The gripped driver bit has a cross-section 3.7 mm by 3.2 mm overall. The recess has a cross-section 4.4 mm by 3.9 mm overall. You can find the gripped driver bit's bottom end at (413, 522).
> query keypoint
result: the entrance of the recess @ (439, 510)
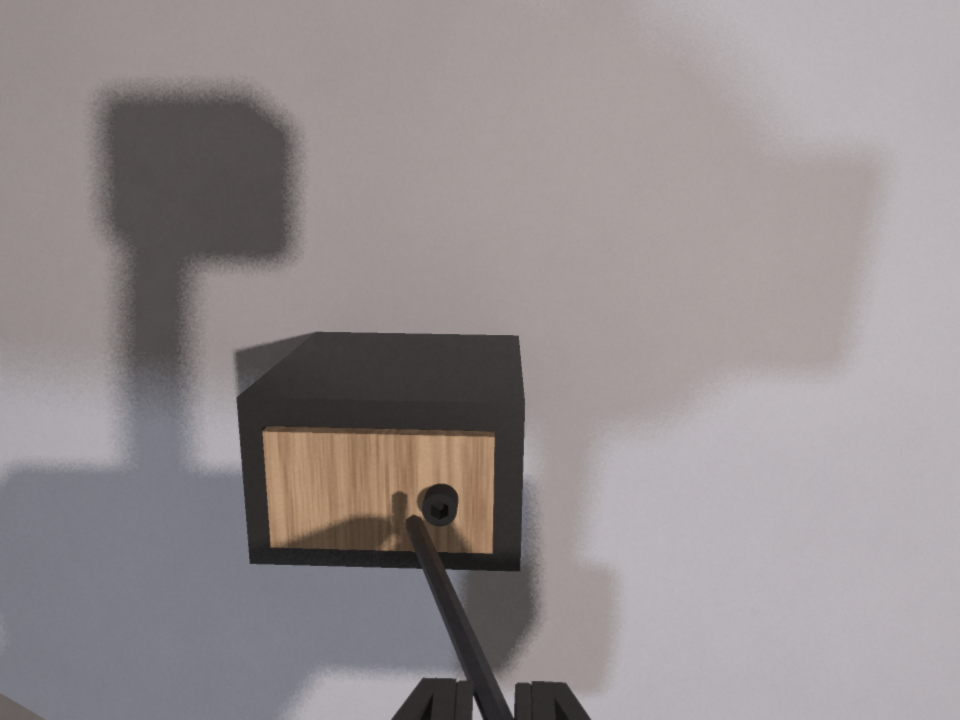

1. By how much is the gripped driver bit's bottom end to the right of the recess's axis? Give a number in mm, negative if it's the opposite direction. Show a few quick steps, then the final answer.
Leading end at (413, 522), recess at (439, 510)
Gap along the axis ≈ 9.1 mm
Pushed straight in, it lands at (418, 501)
Its miss has a component of 22.2 px to the left
Scale that way ≈ 4.7 px/mm
Offset = 22.2 / 4.7 = 4.7 mm
=> -4.7
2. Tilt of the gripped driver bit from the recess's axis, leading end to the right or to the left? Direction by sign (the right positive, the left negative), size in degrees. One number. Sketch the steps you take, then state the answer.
Leading end at (413, 522)
50 mm back along its center line: (486, 690)
If it were straight, that would be at (365, 704)
The difference has a component of 115.2 px to the right
At about 7.56 px/mm, that's 115.2 / 7.56 = 15.2 mm
Its rear end leans asin(15.2 / 50) = 18° that way, so its leading end points to the left
=> -18
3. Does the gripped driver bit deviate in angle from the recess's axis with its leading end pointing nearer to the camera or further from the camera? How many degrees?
Further, 5°
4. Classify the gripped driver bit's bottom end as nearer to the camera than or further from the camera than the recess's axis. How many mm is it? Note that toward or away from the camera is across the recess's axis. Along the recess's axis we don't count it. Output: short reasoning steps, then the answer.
Leading end at (413, 522), recess at (439, 510)
Gap along the axis ≈ 9.1 mm
Pushed straight in, it lands at (418, 501)
Its miss has a component of 4.0 px nearer to the camera
Scale that way ≈ 4.29 px/mm
Offset = 4.0 / 4.29 = 0.9 mm
=> Nearer, 0.9 mm
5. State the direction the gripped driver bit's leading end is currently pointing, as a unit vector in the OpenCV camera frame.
[-0.28, -0.23, 0.93]
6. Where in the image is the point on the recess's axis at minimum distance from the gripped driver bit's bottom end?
(435, 531)
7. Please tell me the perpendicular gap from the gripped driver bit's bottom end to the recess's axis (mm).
4.8 mm
